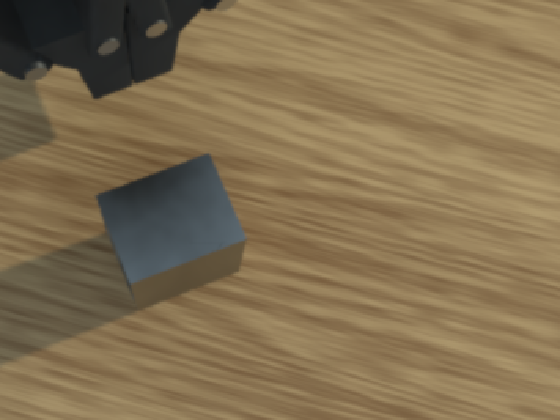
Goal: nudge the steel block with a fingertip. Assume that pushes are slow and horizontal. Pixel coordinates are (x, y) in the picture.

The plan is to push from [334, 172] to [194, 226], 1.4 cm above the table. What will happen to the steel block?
It slides along with almost no turn.
